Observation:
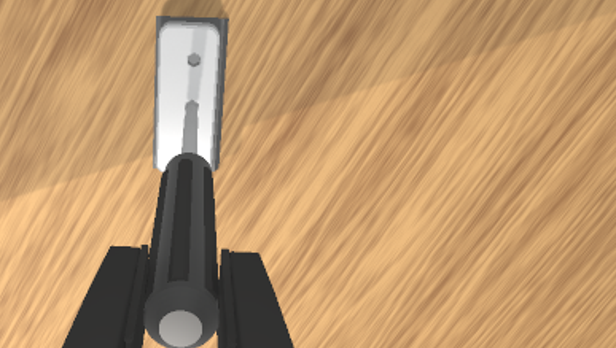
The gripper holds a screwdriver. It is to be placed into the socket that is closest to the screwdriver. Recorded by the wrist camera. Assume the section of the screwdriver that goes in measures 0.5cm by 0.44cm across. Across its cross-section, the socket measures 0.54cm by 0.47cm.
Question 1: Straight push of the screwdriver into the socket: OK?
Yes. It's lined up and straight, so guide it straight in.
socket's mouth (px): (191, 107)
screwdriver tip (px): (191, 110)
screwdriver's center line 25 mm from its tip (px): (190, 130)
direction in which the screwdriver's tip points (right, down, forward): [0.01, -0.37, 0.93]
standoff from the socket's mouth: 4.8 mm
